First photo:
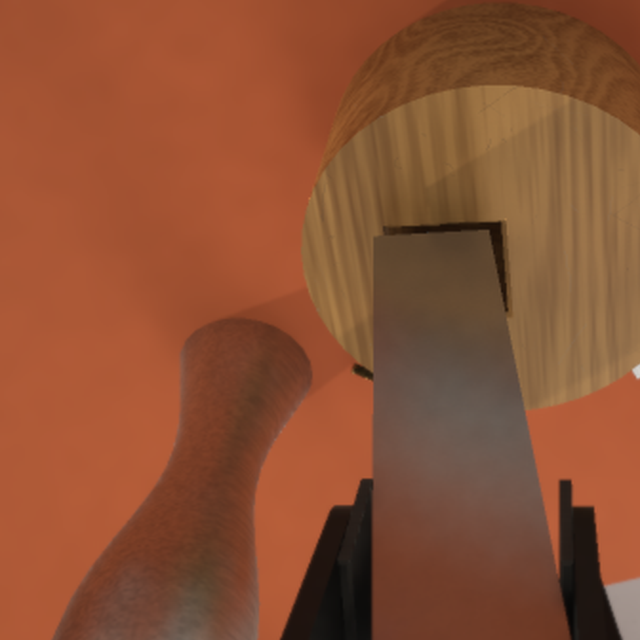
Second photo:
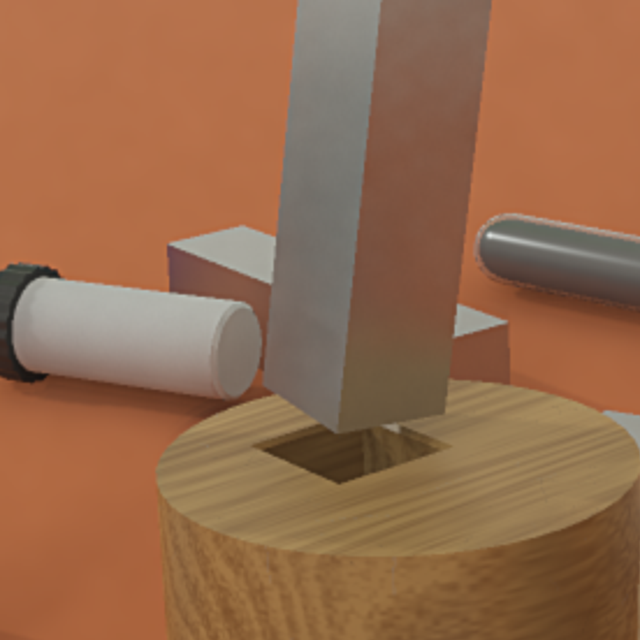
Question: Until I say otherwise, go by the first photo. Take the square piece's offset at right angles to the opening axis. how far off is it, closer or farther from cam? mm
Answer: closer, 2.3 mm
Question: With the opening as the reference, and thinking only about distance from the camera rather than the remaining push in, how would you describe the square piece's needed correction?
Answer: Further from the camera
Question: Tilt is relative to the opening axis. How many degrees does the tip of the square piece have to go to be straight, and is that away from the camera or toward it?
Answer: 5.9°, toward the camera
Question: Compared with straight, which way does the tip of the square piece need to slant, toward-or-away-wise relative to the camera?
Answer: Toward the camera
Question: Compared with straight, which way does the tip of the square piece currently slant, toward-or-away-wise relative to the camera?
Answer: Away from the camera
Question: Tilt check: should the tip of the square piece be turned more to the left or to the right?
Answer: right
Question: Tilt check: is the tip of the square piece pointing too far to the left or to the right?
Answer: left
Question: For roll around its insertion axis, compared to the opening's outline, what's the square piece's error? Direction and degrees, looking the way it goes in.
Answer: Clockwise 3.2°
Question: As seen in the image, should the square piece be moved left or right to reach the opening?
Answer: Right
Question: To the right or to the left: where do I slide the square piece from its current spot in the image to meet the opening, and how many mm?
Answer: To the right, 3.0 mm
